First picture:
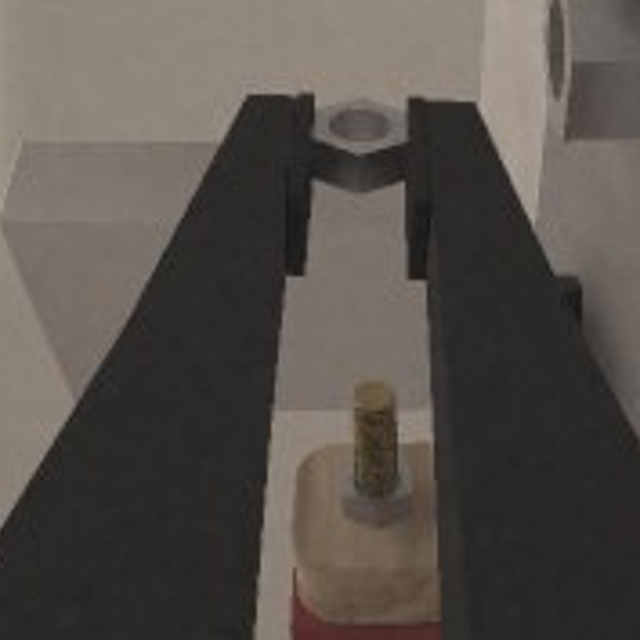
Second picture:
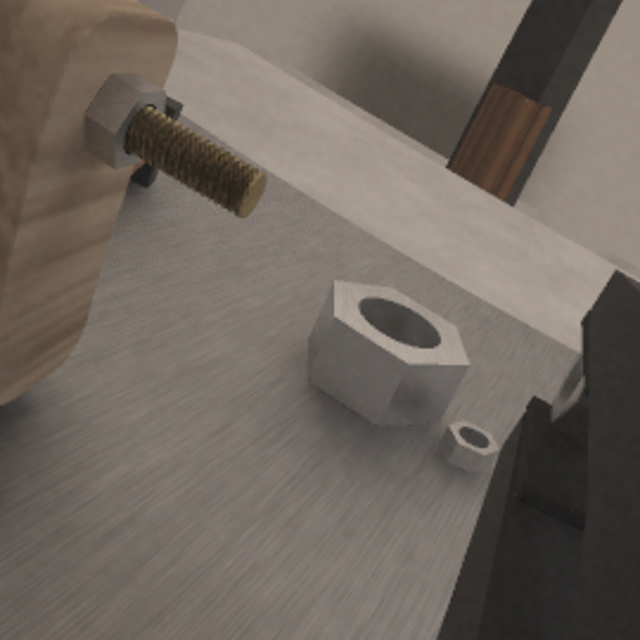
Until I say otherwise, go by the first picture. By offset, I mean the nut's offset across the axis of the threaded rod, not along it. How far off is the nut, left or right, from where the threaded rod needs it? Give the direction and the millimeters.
1 mm left
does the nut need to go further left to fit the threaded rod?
no
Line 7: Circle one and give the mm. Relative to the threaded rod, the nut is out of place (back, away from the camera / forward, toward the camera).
Forward, toward the camera, 9 mm
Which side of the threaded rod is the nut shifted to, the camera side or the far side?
The camera side, 9 mm.
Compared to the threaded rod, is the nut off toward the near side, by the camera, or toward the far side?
Toward the near side, 9 mm.
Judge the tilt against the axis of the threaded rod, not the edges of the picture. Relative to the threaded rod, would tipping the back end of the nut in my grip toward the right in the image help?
No
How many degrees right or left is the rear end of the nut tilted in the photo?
3° right.
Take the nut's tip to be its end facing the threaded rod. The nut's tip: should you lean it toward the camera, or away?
toward
